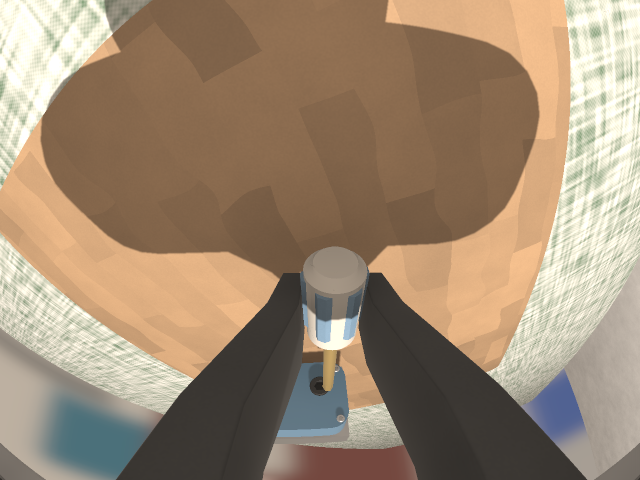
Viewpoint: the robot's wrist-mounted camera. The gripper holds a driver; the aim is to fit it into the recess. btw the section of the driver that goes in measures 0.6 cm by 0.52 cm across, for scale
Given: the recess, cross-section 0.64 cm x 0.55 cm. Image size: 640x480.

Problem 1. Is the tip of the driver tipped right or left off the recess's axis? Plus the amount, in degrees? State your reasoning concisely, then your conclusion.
Tip at (327, 387)
50 mm back along its center line: (330, 349)
If it were straight, that would be at (327, 354)
The difference has a component of 2.7 px right
At about 2.27 px/mm, that's 2.7 / 2.27 = 1.2 mm
Its tail end leans asin(1.2 / 50) = 1° that way, so its tip points left
=> Left, 1 degree
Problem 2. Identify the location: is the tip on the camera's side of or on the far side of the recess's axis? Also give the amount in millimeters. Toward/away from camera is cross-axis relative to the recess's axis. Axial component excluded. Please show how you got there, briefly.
Tip at (327, 387), recess at (319, 385)
Gap along the axis ≈ 7.3 mm
Pushed straight in, it lands at (327, 390)
Its miss has a component of 5.4 px towards the camera
Scale that way ≈ 1.49 px/mm
Offset = 5.4 / 1.49 = 3.6 mm
=> Camera's side, 3.6 mm
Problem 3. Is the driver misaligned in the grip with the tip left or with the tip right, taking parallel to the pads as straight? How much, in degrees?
0 degrees
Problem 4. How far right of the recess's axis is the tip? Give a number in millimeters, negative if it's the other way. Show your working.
Tip at (327, 387), recess at (319, 385)
Gap along the axis ≈ 7.3 mm
Pushed straight in, it lands at (327, 390)
Its miss has a component of 8.0 px right
Scale that way ≈ 1.63 px/mm
Offset = 8.0 / 1.63 = 4.9 mm
=> 4.9
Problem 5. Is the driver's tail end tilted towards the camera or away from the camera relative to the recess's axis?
Away
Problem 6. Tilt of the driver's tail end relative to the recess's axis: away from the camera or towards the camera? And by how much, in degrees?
Away, 2 degrees
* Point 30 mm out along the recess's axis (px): (318, 368)
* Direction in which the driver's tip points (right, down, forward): [0.00, 0.76, 0.65]
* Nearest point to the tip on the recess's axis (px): (319, 381)
